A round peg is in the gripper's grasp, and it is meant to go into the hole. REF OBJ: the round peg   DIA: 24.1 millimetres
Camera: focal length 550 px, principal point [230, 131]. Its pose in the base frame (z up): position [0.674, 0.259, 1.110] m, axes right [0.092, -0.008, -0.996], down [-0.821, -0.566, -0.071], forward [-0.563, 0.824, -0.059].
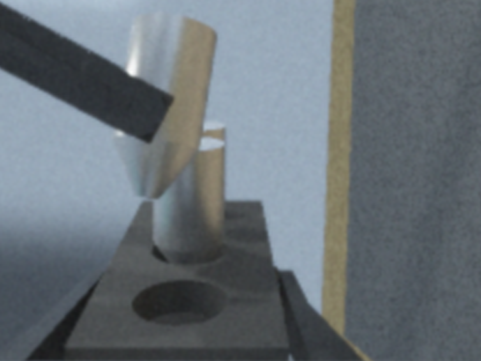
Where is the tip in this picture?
[146, 198]

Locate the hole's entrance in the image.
[180, 301]

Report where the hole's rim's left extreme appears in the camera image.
[131, 303]

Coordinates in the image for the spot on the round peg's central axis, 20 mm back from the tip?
[159, 125]

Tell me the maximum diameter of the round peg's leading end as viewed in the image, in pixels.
24

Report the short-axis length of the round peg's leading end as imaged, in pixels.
1

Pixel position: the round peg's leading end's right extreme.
[158, 199]

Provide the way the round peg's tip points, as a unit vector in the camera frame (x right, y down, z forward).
[-0.14, 0.97, -0.18]

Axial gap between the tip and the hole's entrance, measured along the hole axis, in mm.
29.8 mm

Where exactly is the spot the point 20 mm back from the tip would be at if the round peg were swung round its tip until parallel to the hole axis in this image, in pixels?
[144, 124]

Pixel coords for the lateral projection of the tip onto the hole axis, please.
[178, 197]

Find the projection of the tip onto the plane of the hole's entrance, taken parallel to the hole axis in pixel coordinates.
[149, 301]

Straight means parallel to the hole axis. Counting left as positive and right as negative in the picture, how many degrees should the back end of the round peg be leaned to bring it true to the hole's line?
11°

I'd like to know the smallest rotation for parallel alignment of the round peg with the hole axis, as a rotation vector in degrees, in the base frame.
[5, -8, -20]

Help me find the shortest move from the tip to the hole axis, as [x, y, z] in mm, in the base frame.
[0.7, 0.2, -8.4]

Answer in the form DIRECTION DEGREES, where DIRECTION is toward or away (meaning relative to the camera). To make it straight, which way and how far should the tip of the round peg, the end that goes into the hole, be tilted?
away 19

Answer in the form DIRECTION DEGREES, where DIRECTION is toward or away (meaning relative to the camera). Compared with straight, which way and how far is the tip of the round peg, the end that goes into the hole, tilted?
toward 19

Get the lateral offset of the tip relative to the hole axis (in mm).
8.4
